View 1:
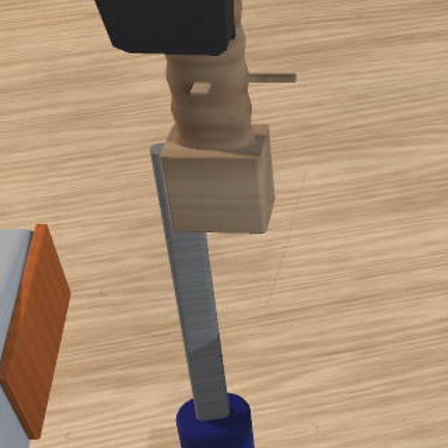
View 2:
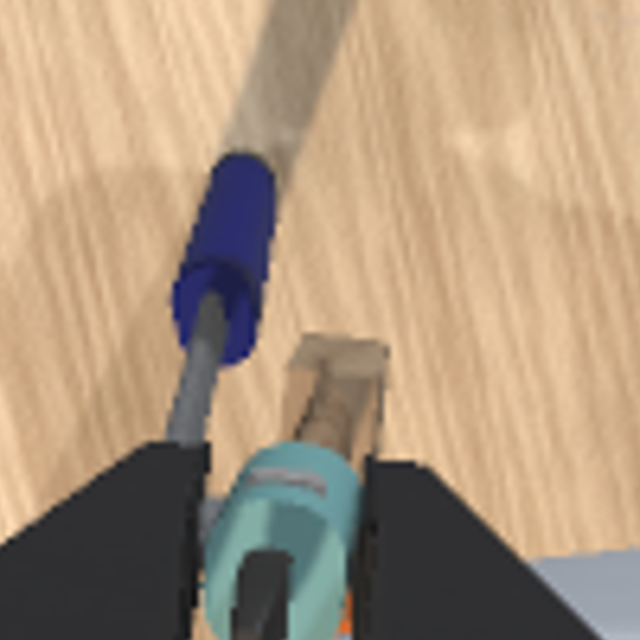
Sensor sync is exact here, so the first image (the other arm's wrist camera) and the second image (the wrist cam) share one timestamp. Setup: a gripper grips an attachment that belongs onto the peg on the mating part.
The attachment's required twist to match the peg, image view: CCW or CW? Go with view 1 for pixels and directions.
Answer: CCW
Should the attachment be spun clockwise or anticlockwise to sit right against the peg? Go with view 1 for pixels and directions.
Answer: anticlockwise
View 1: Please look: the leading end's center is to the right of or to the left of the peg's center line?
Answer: right
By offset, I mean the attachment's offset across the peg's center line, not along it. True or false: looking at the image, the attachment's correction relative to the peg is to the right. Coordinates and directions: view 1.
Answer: False
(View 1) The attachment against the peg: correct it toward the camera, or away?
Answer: away
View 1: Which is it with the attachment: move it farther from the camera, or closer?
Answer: Move it farther from the camera, 15.1 mm.
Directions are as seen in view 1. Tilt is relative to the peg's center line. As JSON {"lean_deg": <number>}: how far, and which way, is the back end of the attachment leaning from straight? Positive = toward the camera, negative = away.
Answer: {"lean_deg": -7}
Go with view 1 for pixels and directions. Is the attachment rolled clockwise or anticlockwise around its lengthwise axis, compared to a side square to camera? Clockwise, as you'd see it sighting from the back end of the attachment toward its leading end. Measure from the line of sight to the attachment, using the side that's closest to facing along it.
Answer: clockwise
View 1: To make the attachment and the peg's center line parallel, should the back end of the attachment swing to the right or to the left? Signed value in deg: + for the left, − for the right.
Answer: 0
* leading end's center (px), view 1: [224, 215]
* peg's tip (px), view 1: [172, 147]
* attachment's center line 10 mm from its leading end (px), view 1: [214, 137]
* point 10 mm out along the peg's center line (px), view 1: [161, 78]
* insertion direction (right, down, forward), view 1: [0.03, 0.75, 0.66]
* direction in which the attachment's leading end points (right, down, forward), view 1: [0.06, 0.82, 0.57]
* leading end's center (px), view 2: [340, 397]
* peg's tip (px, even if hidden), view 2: [173, 484]
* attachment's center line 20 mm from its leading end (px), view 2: [308, 485]
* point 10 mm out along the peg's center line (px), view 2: [162, 528]
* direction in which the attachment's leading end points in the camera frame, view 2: [0.07, -0.32, 0.95]
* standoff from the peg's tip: 0.7 mm
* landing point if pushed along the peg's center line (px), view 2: [340, 395]
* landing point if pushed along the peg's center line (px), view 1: [225, 220]
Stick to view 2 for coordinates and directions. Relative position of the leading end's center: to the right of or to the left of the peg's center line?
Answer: right
